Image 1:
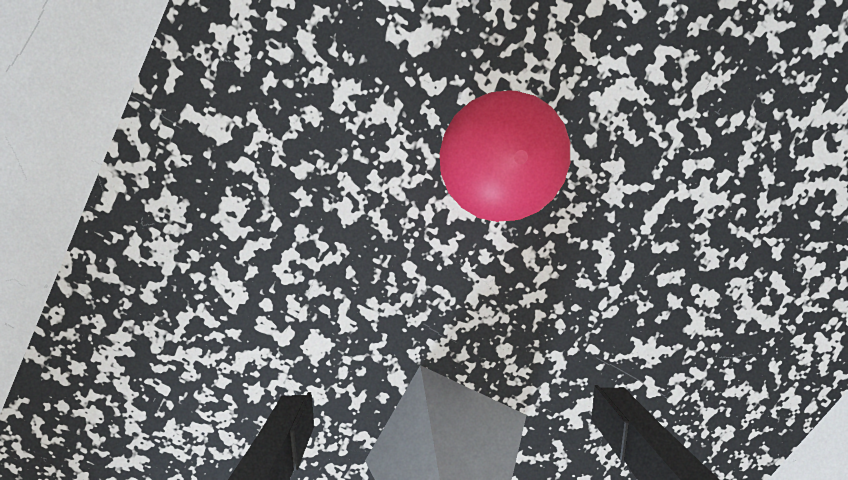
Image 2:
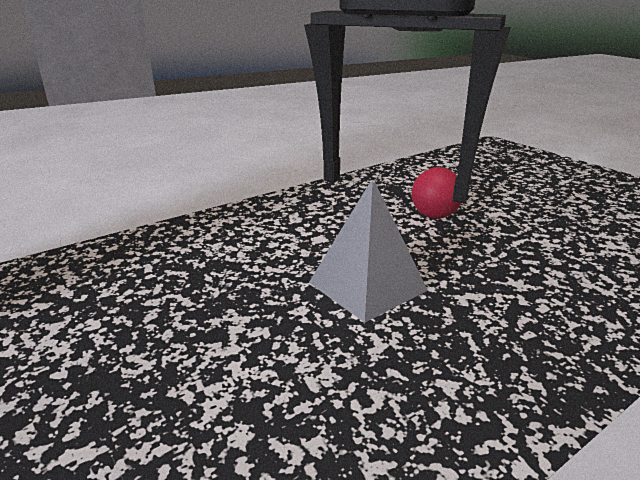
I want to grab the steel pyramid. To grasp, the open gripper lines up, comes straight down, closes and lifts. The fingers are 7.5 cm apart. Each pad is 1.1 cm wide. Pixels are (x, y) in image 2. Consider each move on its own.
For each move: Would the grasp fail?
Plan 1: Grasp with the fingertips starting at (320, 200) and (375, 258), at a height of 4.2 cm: Yes.
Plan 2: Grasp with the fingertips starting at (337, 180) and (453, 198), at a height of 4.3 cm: Yes.
